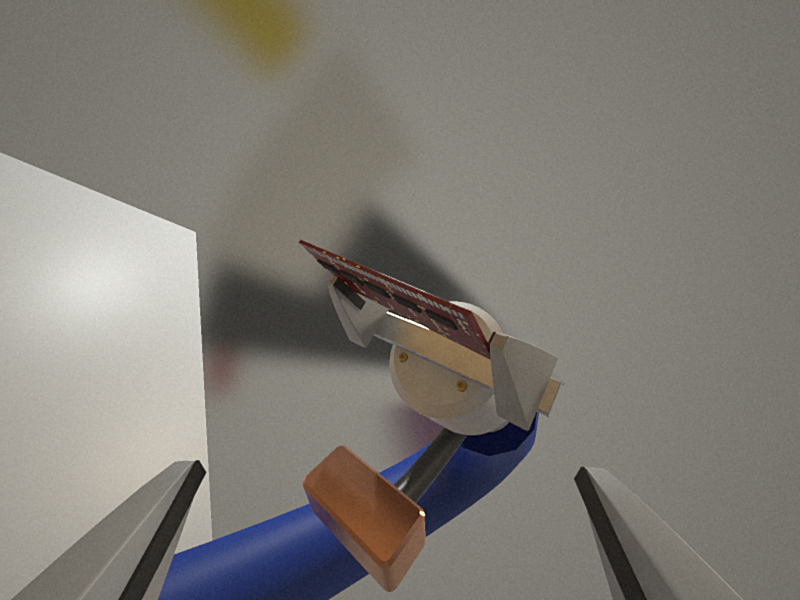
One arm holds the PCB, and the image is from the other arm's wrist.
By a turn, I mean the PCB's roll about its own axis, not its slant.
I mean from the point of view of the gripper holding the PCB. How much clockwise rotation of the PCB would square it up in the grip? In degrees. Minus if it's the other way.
4

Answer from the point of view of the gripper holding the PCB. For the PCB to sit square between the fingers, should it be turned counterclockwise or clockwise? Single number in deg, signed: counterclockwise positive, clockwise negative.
-4
